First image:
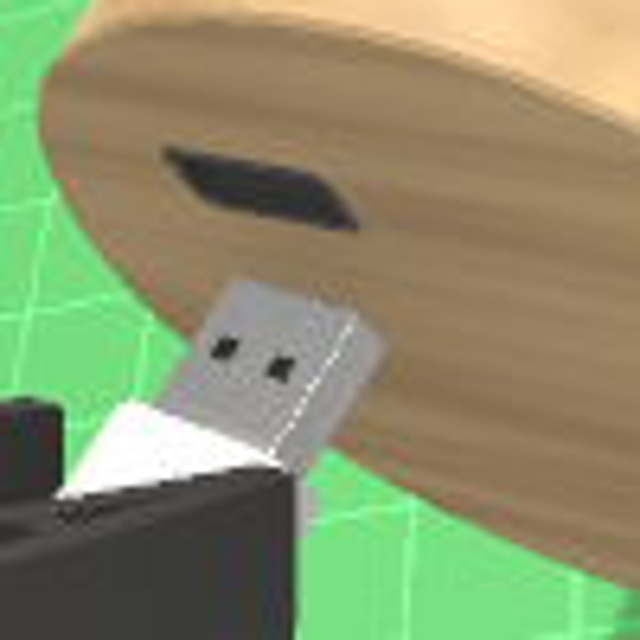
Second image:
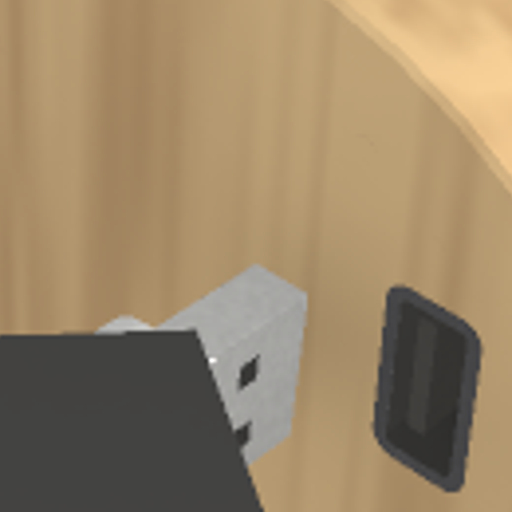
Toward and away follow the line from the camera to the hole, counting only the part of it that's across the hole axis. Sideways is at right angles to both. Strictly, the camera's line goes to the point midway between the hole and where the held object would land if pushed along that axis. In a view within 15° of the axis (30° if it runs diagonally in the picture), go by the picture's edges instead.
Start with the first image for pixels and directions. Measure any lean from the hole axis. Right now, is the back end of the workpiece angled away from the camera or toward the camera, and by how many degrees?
Away from the camera, 3 degrees

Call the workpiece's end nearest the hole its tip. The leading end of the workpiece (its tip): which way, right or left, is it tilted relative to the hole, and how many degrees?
Right, 4°

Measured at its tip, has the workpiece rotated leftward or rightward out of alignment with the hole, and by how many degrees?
Rightward, 4°

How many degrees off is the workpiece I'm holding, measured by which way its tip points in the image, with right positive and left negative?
4°

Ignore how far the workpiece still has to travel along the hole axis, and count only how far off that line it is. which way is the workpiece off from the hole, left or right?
right

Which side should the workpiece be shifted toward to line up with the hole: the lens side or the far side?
the lens side

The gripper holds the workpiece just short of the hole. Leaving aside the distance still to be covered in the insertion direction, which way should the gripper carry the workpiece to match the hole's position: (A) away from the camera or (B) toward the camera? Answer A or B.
B
